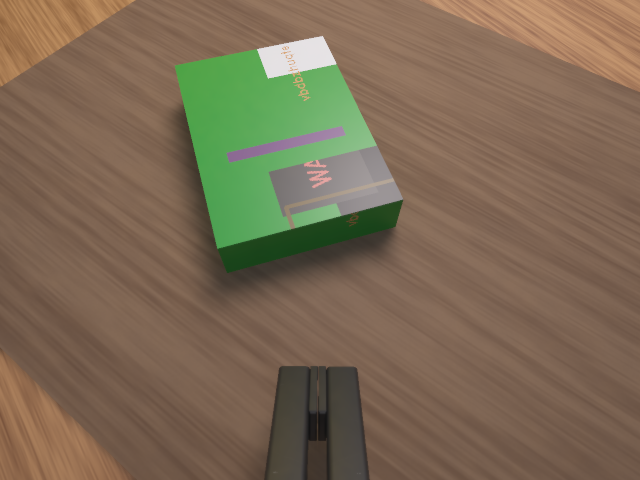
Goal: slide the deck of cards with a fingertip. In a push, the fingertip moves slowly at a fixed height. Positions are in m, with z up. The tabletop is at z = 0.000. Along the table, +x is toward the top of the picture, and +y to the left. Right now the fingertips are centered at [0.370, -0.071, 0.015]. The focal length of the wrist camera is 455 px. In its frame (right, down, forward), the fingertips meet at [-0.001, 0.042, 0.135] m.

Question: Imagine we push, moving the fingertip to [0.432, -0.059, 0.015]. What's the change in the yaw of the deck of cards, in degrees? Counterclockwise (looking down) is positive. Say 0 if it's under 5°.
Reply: 0

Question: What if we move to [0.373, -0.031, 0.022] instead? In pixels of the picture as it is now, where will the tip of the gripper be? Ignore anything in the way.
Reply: [179, 360]

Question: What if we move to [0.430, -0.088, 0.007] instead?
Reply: [365, 220]
